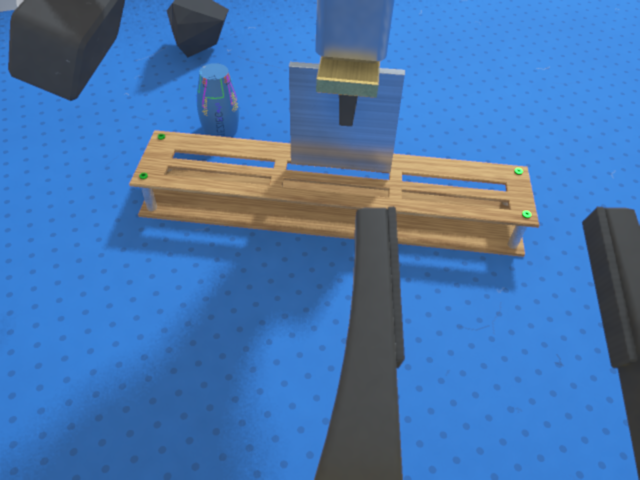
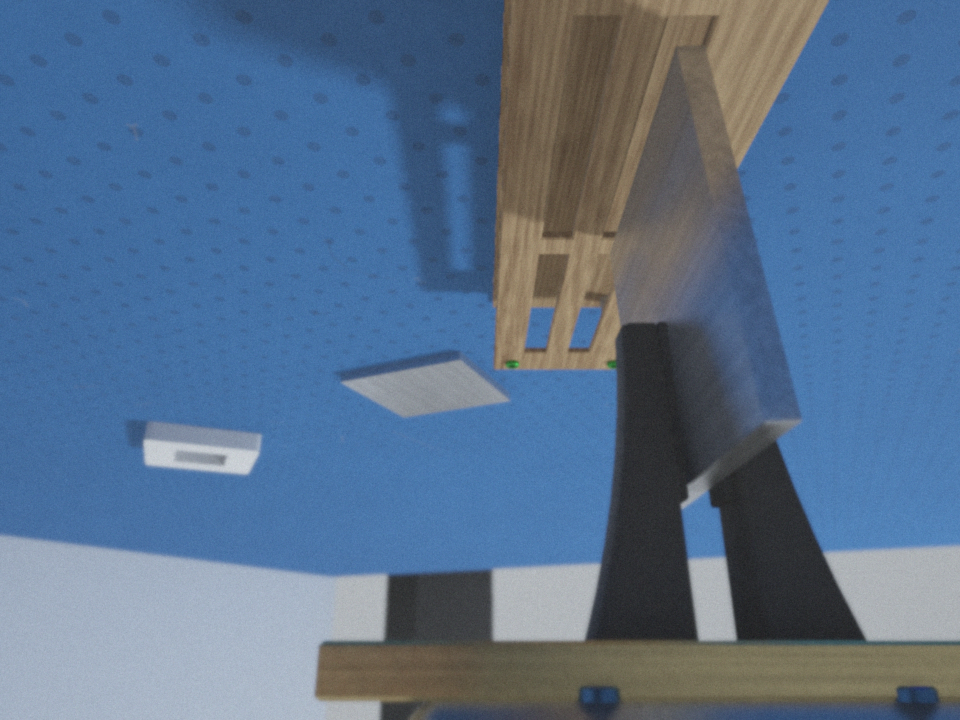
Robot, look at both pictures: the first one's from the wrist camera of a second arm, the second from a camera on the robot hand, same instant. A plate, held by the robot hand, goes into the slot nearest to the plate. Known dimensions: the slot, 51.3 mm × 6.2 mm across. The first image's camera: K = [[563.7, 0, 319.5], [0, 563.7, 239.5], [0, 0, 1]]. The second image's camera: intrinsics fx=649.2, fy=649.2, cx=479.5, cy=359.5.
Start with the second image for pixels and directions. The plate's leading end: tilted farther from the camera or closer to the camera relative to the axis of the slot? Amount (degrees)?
0°
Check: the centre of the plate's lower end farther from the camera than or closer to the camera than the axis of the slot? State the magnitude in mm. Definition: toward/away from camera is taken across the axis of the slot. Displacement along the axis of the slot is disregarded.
1.3 mm farther
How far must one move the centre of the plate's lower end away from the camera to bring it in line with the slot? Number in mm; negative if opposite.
-1.3
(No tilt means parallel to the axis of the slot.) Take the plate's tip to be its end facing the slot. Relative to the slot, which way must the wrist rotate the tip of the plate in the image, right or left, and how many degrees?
Right, 3 degrees
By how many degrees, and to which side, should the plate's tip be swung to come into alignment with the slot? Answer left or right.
3 degrees, right
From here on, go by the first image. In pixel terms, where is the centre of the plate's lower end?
(340, 166)
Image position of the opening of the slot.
(337, 169)
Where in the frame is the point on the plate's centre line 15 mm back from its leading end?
(342, 141)
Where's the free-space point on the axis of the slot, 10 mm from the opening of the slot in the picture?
(339, 154)
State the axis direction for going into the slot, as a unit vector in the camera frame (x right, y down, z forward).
[-0.04, 0.65, 0.76]
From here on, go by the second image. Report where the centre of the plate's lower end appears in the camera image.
(647, 169)
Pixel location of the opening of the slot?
(647, 151)
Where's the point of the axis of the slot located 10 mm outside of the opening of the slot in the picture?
(653, 200)
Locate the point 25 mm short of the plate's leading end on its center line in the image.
(671, 298)
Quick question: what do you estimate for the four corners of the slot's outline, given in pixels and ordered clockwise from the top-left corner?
(669, 17), (717, 17), (632, 238), (602, 238)
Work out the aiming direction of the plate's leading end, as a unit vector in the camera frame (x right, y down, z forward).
[-0.04, -0.91, 0.42]
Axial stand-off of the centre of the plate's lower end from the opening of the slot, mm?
2.6 mm
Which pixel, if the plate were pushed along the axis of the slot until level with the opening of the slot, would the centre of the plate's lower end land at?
(645, 157)
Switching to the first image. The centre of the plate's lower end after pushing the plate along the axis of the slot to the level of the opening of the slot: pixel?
(340, 170)
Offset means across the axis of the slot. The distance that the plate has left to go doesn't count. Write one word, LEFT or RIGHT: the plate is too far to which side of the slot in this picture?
RIGHT
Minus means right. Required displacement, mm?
1.3 mm
